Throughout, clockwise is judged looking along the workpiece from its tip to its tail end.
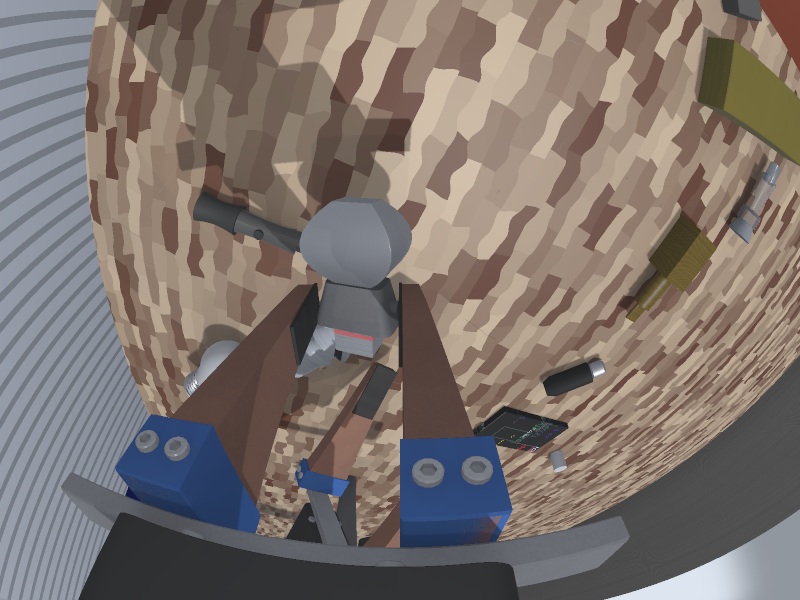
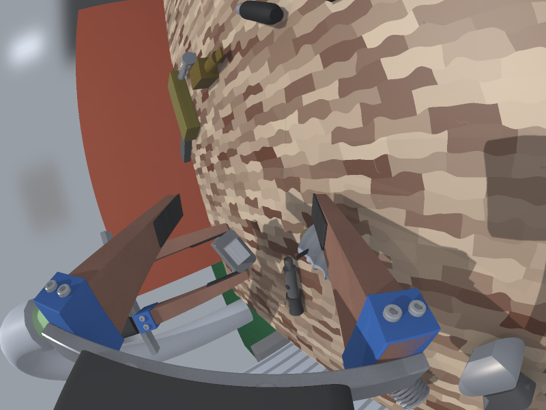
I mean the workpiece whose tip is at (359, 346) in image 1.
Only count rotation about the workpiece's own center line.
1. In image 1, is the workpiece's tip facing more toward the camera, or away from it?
Away
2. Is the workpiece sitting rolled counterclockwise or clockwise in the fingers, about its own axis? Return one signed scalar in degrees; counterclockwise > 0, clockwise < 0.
17
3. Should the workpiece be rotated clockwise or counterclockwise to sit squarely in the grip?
Clockwise
